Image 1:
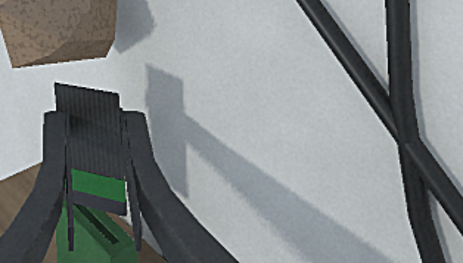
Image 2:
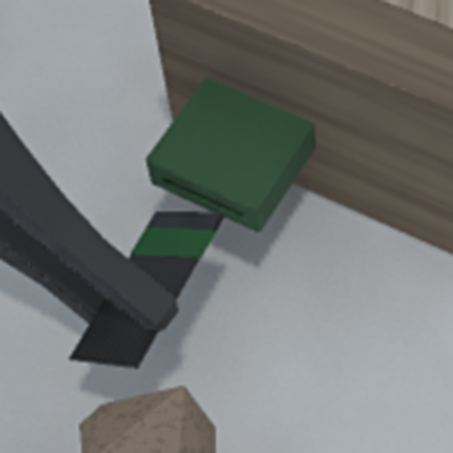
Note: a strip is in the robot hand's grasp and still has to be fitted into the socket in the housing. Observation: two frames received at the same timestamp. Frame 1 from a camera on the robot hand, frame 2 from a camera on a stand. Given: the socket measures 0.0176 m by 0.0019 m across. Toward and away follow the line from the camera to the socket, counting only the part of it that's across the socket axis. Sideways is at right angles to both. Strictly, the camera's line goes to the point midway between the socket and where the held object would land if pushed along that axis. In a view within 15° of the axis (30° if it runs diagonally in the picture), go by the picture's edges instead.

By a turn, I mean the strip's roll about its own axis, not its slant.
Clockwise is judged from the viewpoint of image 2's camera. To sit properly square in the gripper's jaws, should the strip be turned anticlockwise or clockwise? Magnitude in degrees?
Anticlockwise, 27 degrees

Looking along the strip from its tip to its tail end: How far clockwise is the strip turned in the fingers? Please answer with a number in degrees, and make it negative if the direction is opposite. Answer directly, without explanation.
-27

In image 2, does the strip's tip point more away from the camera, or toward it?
Away
